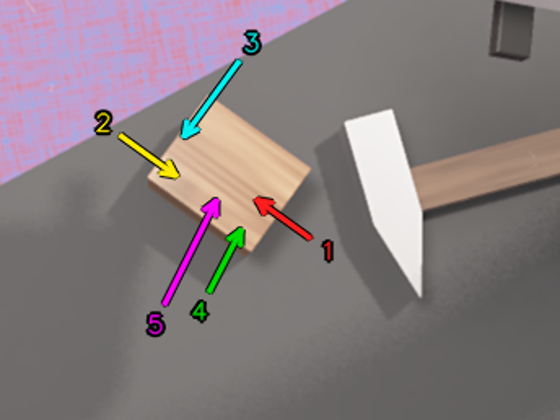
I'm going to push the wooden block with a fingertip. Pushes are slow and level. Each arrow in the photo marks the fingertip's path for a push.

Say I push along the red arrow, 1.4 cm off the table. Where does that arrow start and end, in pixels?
From (309, 237) to (257, 200)

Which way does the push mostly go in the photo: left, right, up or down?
left

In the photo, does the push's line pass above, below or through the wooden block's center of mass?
Through it

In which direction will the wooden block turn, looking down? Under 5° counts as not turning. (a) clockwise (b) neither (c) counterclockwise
b
